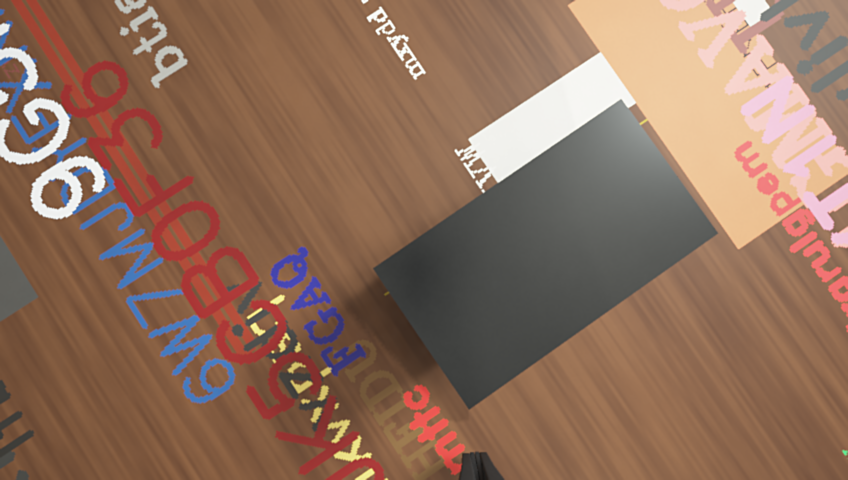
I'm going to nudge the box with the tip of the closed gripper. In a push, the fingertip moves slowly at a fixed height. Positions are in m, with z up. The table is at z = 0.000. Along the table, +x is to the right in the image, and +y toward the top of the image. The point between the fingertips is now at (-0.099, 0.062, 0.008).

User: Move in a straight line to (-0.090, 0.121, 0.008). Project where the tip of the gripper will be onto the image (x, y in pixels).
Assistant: (501, 269)

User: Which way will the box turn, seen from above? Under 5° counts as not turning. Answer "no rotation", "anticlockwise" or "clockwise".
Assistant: clockwise
